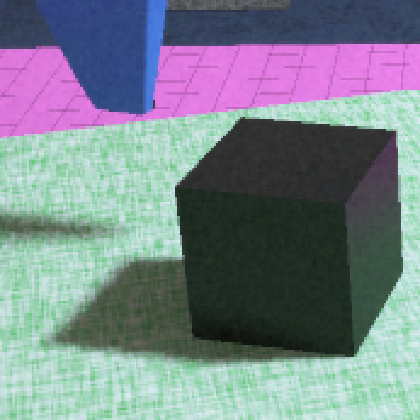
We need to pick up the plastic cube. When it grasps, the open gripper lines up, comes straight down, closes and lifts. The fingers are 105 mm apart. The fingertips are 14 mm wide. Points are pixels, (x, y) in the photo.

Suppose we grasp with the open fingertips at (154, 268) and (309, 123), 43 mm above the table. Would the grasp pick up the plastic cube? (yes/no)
yes
